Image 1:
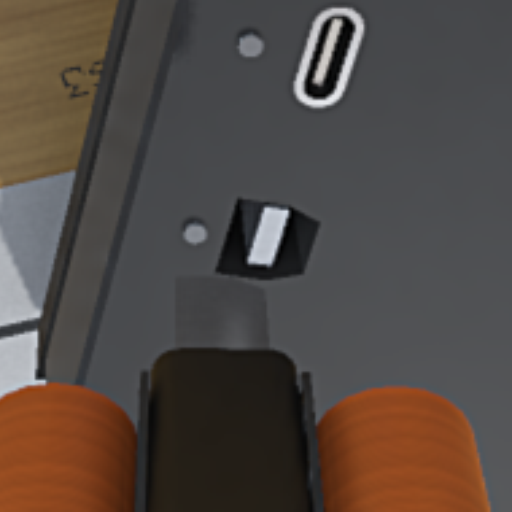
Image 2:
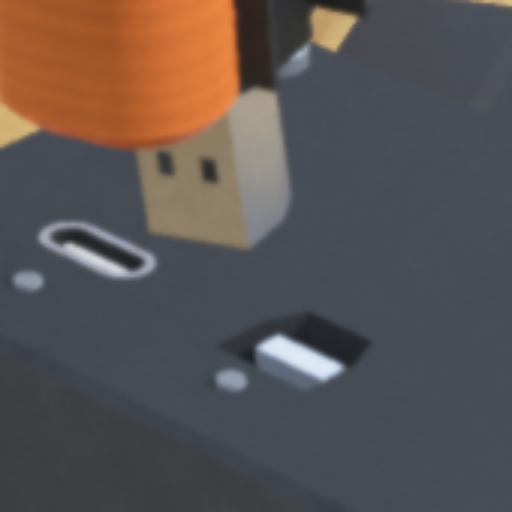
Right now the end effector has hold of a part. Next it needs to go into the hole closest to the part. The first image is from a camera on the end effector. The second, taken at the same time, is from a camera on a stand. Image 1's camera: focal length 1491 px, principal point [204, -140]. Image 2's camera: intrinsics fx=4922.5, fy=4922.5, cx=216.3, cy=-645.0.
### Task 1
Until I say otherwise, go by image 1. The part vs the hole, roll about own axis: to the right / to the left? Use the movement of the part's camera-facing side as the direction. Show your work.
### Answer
Across its tip, its midline runs from [175, 315] to [263, 316]
Matched to the hole, that would run from [176, 307] to [262, 324]
So it's rolled about 12° to the left
Final answer: left
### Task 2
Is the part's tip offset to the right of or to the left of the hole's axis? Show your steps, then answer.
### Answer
Tip at [219, 315], hole at [269, 242]
Gap along the axis ≈ 11.5 mm
Pushed straight in, it lands at [211, 223]
Its miss has a component of 55.2 px to the left
Scale that way ≈ 11.15 px/mm
Offset = 55.2 / 11.15 = 5.0 mm
Final answer: left
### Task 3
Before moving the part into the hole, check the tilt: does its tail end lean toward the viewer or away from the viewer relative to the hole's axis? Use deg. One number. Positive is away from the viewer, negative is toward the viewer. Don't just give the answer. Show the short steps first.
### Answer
Tip at [219, 315]
10 mm back along its center line: [222, 397]
If it were straight, that would be at [228, 409]
The difference has a component of 11.9 px toward the viewer
At about 9.63 px/mm, that's 11.9 / 9.63 = 1.2 mm
Its tail end leans asin(1.2 / 10) = 7° that way, so its tip points away from the viewer
Final answer: -7
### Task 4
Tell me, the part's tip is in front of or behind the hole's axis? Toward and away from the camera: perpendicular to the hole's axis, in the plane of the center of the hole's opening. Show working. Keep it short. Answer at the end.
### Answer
Image 1: tip at [219, 315], hole at [269, 242]
Image 2: tip at [228, 219], hole at [300, 347]
Let g be the gap along the axis, d the offset away from image 1's camera, and s the offset to the right in image 1
s ≈ -5.0 mm
In image 1 it looks 5.2 mm out along the axis: 0.66 g + 0.75 d + 0.02 s = 5.2
In image 2 it looks 8.5 mm out along the axis: 0.87 g - 0.21 d + 0.44 s = 8.5
Solving: g = 11.6 mm, d = -3.1 mm
Final answer: in front
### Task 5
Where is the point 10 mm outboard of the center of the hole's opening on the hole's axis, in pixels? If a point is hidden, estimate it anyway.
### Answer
[280, 322]
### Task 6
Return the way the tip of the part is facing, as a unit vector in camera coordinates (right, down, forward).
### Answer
[-0.01, -0.33, 0.94]
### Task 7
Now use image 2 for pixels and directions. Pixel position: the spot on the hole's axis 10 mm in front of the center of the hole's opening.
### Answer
[299, 216]
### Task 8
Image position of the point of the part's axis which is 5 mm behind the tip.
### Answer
[218, 152]
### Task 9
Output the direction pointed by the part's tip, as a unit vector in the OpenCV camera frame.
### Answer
[0.14, 0.95, 0.28]
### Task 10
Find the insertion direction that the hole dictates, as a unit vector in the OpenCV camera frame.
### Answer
[0.01, 0.95, 0.31]
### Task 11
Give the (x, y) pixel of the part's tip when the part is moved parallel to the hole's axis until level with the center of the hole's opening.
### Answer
[230, 371]
